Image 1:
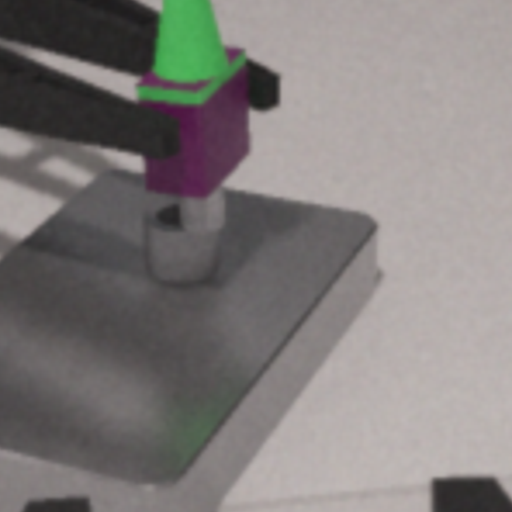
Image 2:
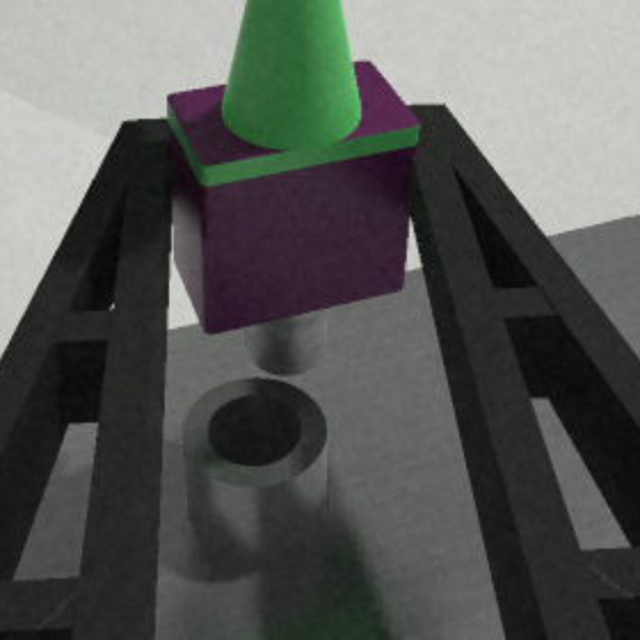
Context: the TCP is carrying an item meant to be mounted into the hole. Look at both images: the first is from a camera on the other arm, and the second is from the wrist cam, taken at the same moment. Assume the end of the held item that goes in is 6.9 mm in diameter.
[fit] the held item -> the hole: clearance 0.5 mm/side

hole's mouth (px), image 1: (180, 215)
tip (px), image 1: (203, 223)
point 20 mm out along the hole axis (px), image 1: (177, 94)
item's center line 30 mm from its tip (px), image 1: (189, 33)
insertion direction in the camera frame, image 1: [0.01, 0.82, 0.57]
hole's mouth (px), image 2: (254, 429)
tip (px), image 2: (285, 348)
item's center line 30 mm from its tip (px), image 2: (292, 54)
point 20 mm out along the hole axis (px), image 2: (245, 238)
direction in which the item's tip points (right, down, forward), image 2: [0.00, 0.84, 0.54]
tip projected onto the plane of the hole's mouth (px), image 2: (285, 366)
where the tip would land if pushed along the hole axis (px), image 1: (203, 235)

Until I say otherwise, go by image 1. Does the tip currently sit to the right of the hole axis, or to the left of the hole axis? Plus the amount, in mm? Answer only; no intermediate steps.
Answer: right, 3.4 mm

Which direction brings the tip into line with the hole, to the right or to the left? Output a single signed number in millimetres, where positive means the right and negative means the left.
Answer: -3.4

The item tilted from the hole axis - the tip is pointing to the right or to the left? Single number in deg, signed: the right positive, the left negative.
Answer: 3

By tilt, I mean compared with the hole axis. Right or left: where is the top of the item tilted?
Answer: left

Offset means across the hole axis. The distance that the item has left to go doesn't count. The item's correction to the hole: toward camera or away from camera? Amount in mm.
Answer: Away from camera, 7.1 mm.

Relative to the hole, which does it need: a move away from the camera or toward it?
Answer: away
